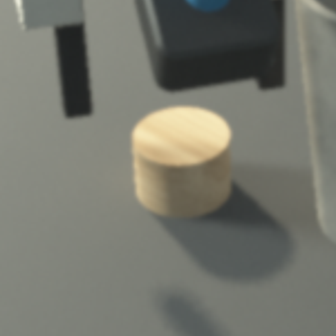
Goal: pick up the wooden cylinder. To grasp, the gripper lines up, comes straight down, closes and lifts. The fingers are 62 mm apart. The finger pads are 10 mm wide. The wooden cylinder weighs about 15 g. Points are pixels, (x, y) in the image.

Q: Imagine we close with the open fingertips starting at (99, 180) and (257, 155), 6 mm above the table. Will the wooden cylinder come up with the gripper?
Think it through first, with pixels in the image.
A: Way in: clear.
The fingers overlap it by 19 mm from their tips.
Width at the pads: 35 mm
Once gripped, the pads press on it head-on.
Weight: about 15 g
Center of mass: (182, 162), 5 mm horizontally from the middle of where it's gripped
The pads can hold that.
Answer: Yes.
